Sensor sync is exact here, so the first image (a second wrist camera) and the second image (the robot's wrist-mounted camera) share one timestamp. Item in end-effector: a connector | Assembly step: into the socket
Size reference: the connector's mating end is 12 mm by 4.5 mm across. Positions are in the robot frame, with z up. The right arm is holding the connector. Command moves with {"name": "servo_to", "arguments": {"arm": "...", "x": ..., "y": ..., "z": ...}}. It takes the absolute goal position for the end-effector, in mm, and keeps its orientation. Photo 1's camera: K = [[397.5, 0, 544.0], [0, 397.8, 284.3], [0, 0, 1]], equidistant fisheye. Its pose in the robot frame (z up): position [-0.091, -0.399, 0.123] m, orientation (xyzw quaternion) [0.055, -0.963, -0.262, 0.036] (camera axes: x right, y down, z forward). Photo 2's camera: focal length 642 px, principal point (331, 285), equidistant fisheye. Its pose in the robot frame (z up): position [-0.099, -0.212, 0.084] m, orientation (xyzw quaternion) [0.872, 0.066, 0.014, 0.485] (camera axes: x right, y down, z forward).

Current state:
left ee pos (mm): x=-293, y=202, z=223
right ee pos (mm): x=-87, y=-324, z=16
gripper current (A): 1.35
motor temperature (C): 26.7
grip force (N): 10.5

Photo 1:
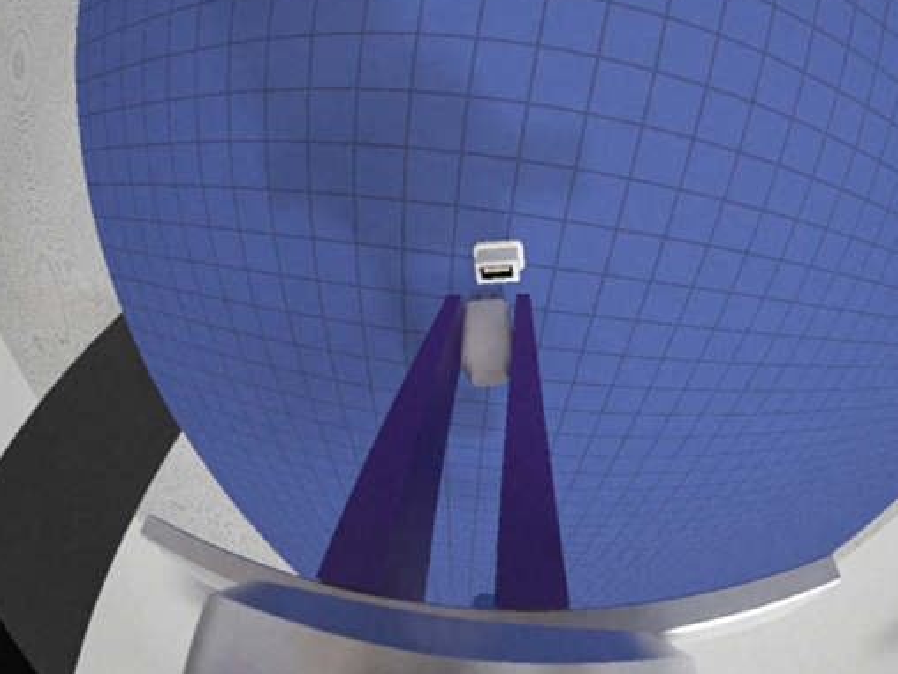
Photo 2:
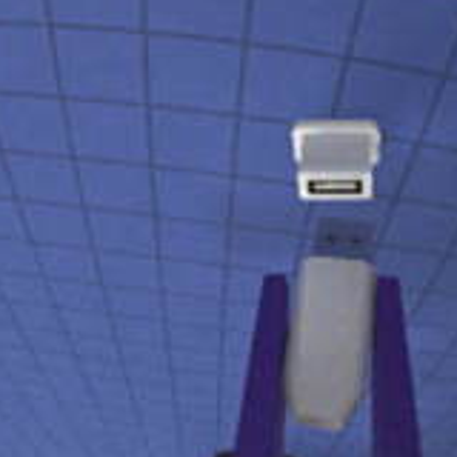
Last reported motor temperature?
26.7 C
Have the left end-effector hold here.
{"name": "servo_to", "arguments": {"arm": "left", "x": -293, "y": 202, "z": 223}}
